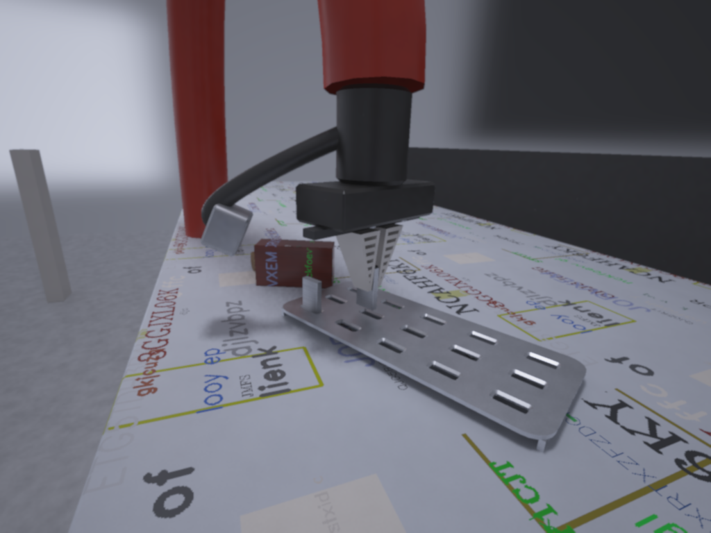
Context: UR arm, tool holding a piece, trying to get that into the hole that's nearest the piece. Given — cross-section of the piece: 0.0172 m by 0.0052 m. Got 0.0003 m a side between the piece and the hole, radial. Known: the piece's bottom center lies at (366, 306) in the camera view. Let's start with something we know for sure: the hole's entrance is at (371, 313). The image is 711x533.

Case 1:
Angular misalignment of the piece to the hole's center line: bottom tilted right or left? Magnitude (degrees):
0.0°
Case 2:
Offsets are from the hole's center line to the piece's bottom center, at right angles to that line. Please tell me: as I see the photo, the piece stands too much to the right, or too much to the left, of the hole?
Too much to the left
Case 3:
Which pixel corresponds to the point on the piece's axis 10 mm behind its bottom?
(366, 294)
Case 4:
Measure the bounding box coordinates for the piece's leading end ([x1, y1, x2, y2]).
[355, 301, 376, 310]
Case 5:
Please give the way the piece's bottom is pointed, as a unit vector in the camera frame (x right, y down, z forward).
[-0.04, 0.95, 0.32]
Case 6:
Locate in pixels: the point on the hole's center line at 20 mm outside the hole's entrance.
(372, 290)
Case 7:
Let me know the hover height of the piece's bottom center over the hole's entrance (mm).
6.7
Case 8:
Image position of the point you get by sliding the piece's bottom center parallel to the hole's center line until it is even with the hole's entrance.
(365, 314)
